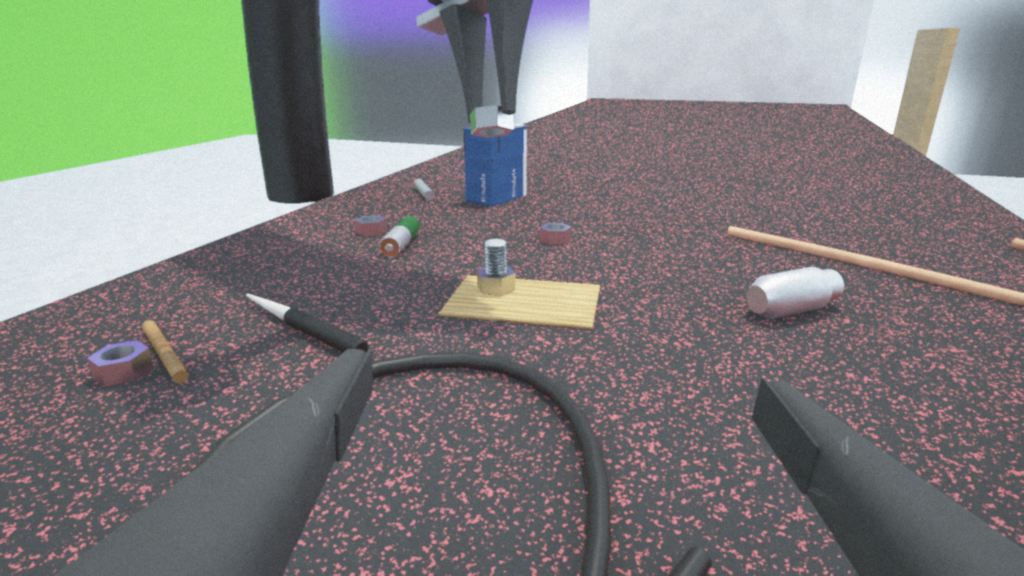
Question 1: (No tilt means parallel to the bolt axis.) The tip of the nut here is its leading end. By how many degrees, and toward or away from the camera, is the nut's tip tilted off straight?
23 degrees, toward the camera.

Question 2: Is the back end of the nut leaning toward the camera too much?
No

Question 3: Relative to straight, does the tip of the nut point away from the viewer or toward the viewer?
toward
